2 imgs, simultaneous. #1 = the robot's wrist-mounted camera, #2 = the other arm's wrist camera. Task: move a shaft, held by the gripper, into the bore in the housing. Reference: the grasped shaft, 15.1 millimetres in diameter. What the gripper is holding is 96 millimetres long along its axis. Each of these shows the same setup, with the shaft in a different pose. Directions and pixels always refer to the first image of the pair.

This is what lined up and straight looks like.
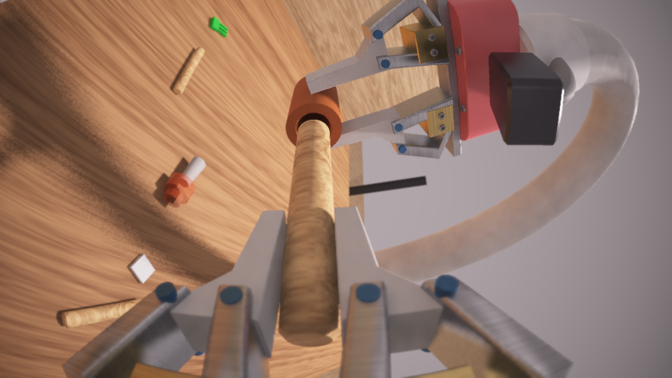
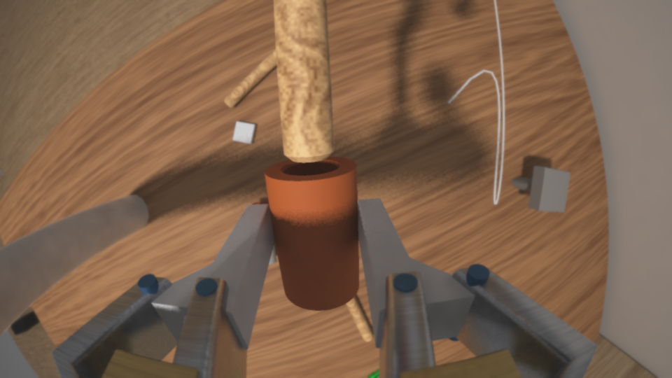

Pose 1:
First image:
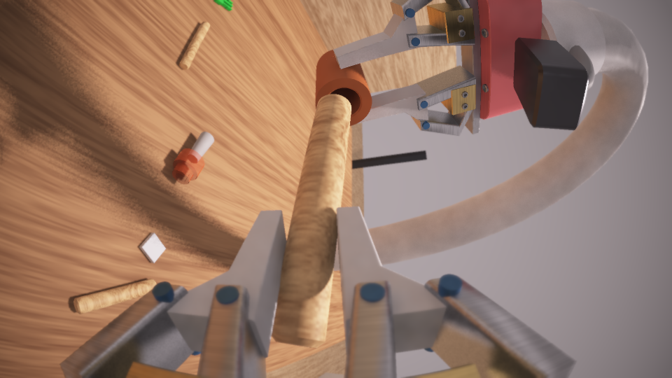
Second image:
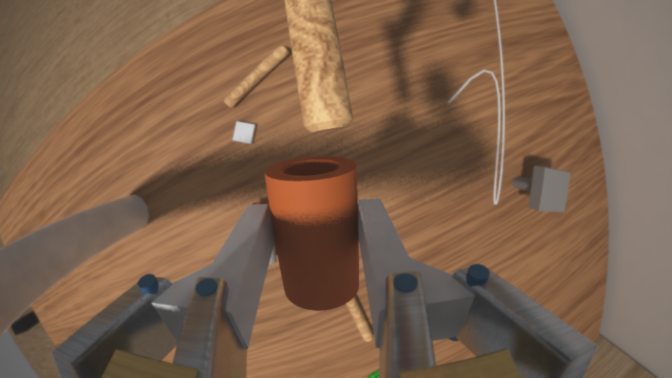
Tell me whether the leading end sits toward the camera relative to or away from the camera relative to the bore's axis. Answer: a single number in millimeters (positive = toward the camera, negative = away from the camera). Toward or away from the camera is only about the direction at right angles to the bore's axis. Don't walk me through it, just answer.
5.7
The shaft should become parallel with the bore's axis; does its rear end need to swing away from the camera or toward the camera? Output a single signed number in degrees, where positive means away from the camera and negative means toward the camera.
-8
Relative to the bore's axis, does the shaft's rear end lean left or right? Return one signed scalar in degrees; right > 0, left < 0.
-10
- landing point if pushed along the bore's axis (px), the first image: (333, 94)

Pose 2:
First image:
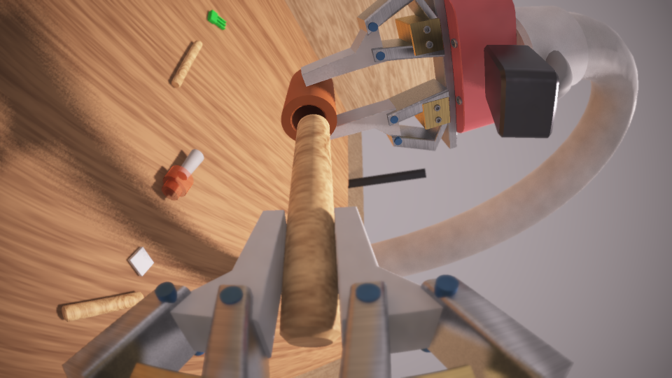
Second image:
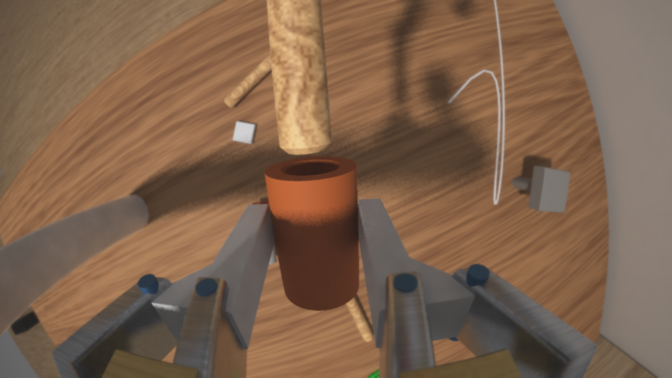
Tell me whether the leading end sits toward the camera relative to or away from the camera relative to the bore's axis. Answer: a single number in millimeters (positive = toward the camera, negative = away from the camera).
0.3
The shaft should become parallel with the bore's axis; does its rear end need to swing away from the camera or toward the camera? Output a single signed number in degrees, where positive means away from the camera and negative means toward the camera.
-1
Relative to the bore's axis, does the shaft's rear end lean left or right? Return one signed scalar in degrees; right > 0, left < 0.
0
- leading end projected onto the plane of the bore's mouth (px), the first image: (313, 120)

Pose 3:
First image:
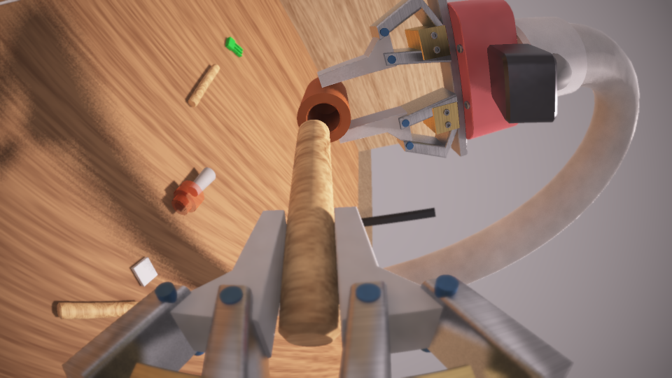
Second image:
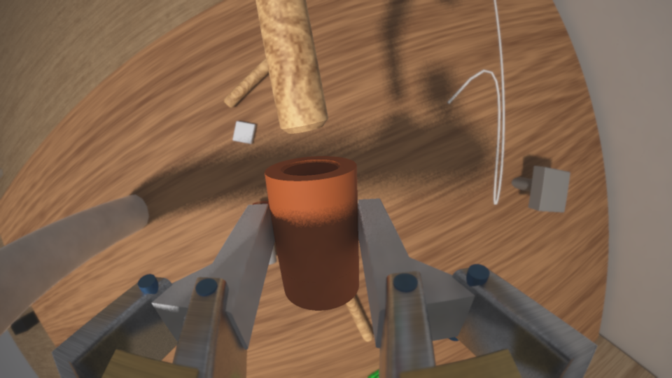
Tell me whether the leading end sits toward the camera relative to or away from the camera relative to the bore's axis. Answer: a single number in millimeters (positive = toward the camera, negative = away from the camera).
-3.1
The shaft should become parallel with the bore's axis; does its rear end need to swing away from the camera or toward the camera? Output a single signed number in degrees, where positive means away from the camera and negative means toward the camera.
-6
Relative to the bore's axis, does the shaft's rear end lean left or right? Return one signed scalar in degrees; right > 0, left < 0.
3
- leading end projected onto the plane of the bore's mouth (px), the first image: (315, 123)
